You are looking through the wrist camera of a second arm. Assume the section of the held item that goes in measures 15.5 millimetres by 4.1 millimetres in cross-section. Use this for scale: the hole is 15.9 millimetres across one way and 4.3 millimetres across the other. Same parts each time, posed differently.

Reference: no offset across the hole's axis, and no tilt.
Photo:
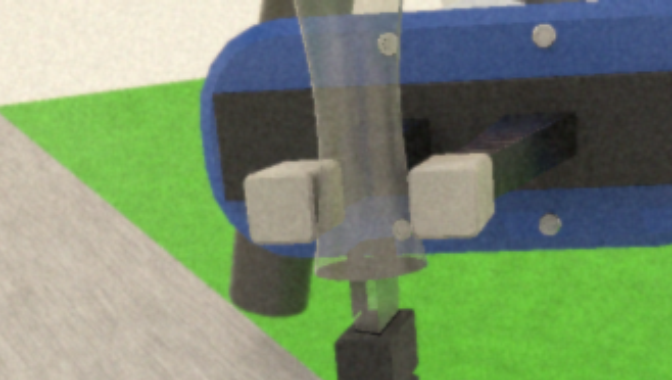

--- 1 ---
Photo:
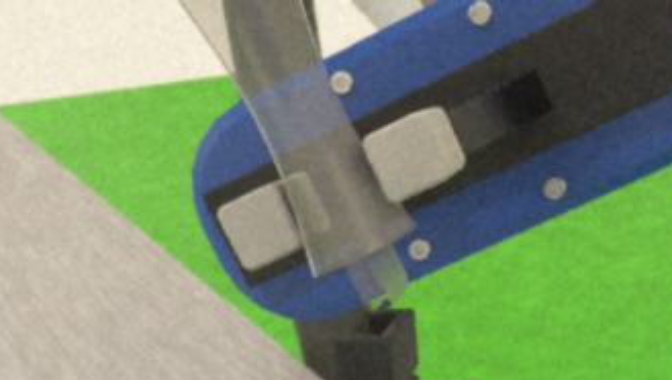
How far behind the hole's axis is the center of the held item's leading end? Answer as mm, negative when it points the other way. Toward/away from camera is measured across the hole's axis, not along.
-0.8
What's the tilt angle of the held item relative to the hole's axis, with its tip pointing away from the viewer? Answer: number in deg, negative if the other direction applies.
-5
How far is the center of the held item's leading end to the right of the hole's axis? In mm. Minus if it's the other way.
2.1

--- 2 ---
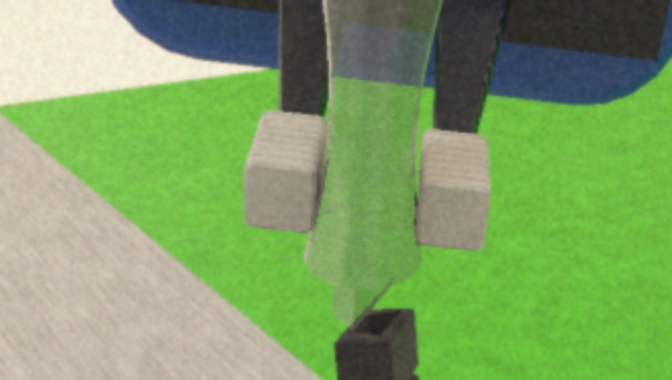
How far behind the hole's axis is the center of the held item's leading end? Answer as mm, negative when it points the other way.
2.1
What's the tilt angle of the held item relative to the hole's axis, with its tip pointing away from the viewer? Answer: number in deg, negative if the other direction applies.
18
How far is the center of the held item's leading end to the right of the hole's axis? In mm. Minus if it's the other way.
-2.0

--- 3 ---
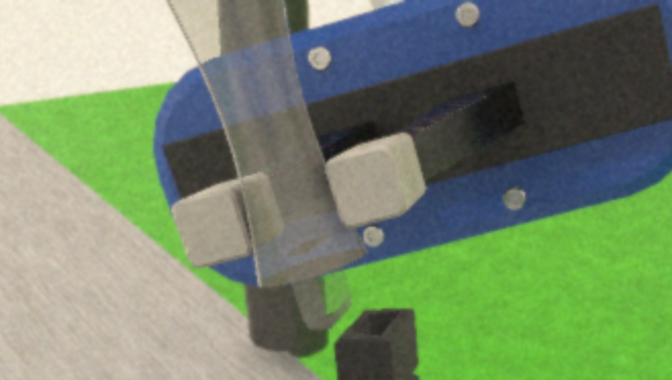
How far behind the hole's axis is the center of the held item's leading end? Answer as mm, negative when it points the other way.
1.6
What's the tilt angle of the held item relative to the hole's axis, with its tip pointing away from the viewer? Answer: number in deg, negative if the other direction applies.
-2
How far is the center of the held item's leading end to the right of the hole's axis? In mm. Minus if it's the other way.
-6.3

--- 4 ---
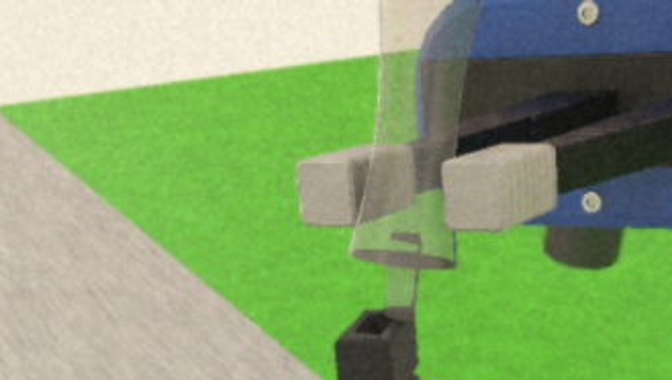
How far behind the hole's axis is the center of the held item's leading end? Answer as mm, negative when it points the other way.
2.4
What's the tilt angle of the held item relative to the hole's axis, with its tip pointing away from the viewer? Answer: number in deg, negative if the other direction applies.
-2
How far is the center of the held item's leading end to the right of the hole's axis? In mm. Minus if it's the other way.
3.2

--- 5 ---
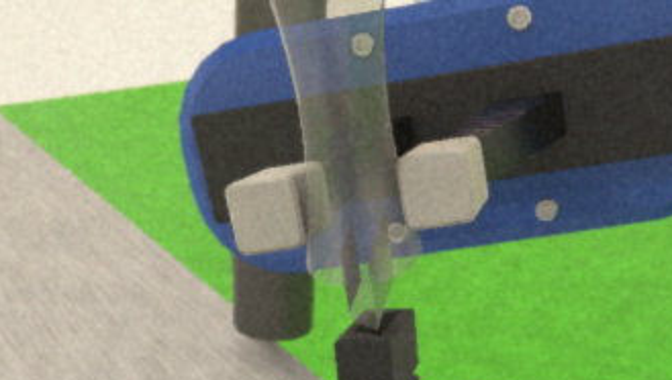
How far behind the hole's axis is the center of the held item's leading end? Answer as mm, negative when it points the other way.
-1.7
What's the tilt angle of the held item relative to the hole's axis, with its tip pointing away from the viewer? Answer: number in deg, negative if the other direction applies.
14
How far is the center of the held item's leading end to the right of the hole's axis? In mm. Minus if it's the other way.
-0.4

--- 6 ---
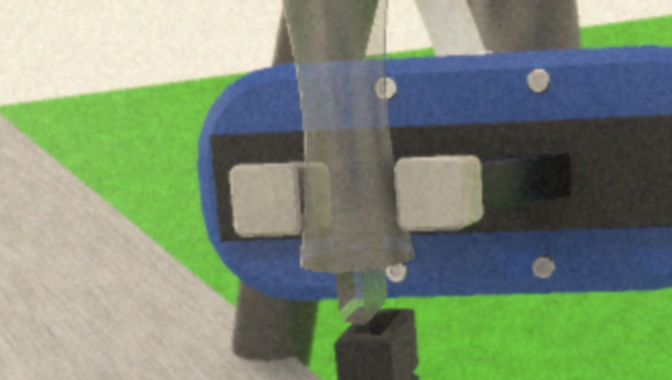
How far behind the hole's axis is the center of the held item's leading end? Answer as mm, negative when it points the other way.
-0.7
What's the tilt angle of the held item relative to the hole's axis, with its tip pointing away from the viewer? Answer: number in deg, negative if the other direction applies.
0
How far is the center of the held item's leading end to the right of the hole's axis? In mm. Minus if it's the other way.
-1.7

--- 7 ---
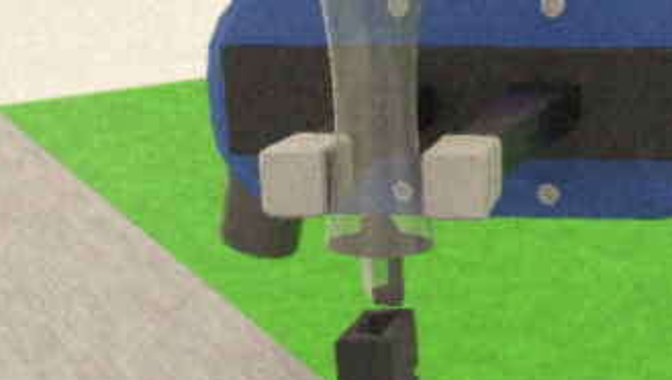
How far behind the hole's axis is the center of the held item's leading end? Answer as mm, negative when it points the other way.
7.0
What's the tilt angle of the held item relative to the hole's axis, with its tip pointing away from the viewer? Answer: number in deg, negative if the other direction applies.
3
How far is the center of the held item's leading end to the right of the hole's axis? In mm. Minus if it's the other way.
1.1
